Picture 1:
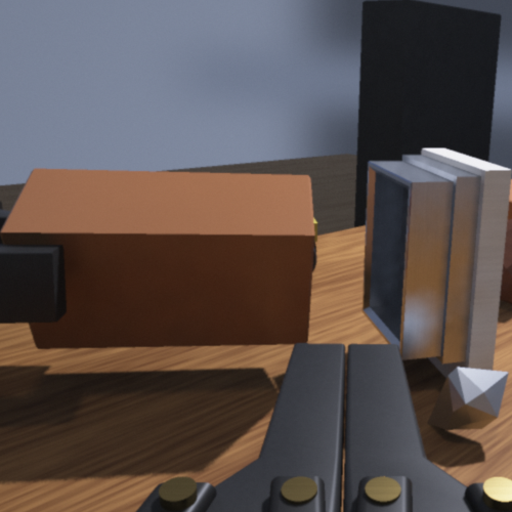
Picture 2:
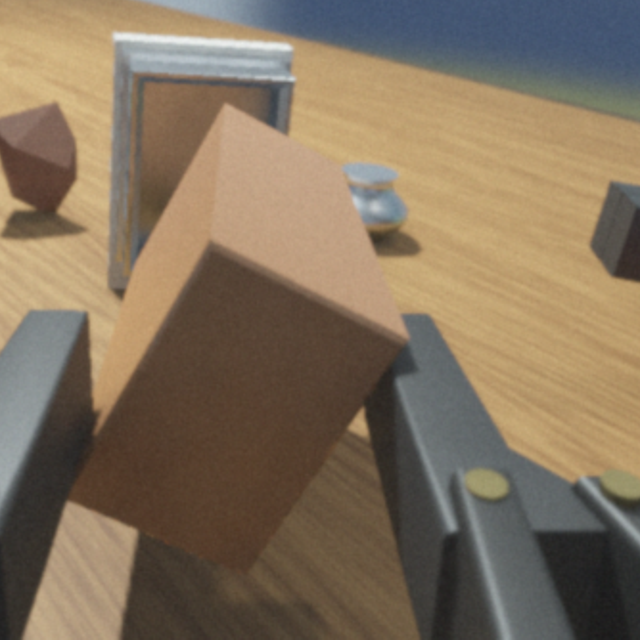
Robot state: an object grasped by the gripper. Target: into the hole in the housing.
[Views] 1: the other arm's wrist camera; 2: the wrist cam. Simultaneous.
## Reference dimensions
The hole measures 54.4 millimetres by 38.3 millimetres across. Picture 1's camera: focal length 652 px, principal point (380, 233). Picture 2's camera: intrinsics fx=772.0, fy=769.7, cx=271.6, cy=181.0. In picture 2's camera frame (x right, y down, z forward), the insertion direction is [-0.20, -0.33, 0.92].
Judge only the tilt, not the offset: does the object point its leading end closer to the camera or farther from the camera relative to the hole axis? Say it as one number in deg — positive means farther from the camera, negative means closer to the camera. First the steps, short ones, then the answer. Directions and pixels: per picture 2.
Leading end at (235, 214)
50 mm back along its center line: (233, 304)
If it were straight, that would be at (275, 306)
The difference has a component of 16.7 px closer to the camera
At about 4.48 px/mm, that's 16.7 / 4.48 = 3.7 mm
Its rear end leans asin(3.7 / 50) = 4° that way, so its leading end points farther from the camera
Answer: 4
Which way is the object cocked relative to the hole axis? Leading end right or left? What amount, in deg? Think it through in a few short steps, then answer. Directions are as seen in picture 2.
Leading end at (235, 214)
50 mm back along its center line: (233, 304)
If it were straight, that would be at (275, 306)
The difference has a component of 38.2 px left
At about 5.15 px/mm, that's 38.2 / 5.15 = 7.4 mm
Its rear end leans asin(7.4 / 50) = 9° that way, so its leading end points right
Answer: Right, 9°
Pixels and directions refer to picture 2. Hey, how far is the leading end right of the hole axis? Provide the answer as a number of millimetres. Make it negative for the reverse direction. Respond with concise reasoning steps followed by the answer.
Leading end at (235, 214), hole at (208, 179)
Gap along the axis ≈ 28.2 mm
Pushed straight in, it lands at (220, 178)
Its miss has a component of 12.2 px right
Scale that way ≈ 3.47 px/mm
Offset = 12.2 / 3.47 = 3.5 mm
Answer: 3.5
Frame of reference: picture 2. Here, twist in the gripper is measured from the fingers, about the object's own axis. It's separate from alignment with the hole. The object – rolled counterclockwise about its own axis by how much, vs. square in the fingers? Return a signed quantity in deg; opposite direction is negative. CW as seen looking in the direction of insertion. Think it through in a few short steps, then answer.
Across its leading end, its midline runs from (182, 186) to (287, 240)
Square in the fingers, that would run from (175, 213) to (295, 214)
So it's rolled about 28° clockwise
Answer: -28
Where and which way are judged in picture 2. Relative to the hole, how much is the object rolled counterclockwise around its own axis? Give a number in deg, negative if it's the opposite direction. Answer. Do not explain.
-24
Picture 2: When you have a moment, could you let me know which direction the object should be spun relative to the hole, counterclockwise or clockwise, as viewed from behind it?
Counterclockwise
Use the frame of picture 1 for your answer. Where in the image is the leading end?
(309, 260)
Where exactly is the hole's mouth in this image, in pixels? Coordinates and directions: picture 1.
(383, 255)
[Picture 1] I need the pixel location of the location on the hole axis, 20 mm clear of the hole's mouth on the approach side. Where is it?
(329, 257)
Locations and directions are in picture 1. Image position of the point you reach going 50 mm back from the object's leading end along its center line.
(157, 260)
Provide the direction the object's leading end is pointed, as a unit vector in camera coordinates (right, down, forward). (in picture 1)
[0.99, 0.01, 0.17]
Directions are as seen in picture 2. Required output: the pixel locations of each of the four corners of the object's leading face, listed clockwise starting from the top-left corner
(226, 106), (334, 165), (244, 311), (140, 261)
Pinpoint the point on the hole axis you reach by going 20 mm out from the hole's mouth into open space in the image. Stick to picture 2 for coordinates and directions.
(217, 204)
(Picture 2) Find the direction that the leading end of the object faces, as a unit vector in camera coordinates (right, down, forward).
[-0.03, -0.31, 0.95]
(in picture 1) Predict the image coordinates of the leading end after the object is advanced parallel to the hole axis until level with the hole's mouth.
(386, 256)
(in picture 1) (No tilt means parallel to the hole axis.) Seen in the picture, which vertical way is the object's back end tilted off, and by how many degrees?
Up, 3°
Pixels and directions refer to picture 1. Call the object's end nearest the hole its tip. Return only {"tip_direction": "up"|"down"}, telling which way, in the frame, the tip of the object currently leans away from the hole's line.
{"tip_direction": "down"}
